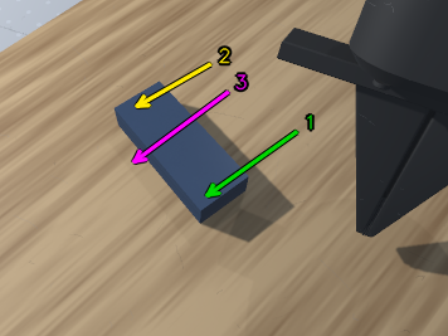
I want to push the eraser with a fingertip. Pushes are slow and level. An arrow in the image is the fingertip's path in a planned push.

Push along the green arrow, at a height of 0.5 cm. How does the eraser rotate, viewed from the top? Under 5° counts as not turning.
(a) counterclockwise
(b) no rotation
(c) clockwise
c
